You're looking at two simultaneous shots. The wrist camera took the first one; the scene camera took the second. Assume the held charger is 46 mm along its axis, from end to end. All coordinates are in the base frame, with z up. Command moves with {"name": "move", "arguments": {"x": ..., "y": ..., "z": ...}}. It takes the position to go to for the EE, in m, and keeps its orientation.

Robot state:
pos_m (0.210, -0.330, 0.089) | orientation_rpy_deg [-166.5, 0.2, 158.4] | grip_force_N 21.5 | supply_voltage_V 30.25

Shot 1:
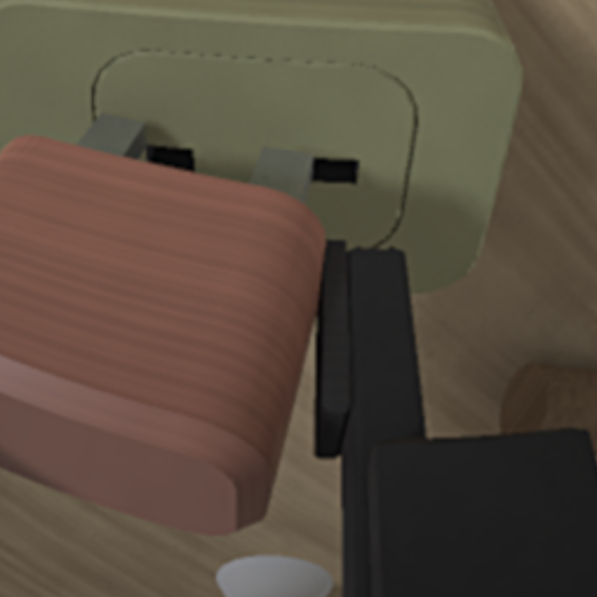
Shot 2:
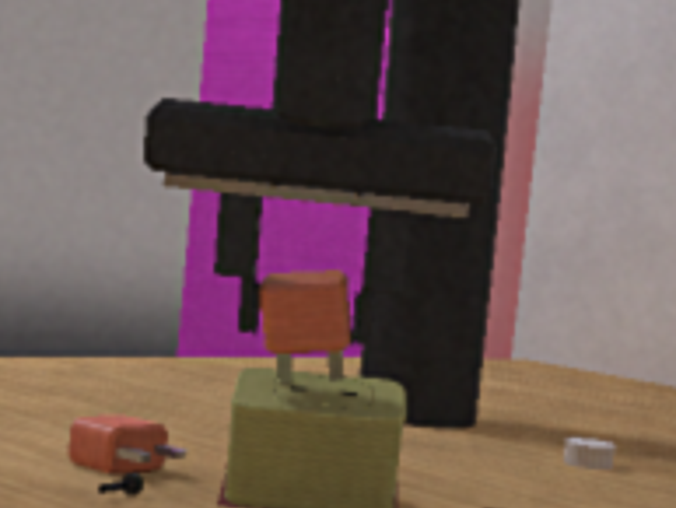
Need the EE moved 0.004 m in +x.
{"name": "move", "arguments": {"x": 0.214, "y": -0.330, "z": 0.089}}
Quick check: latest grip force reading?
21.5 N
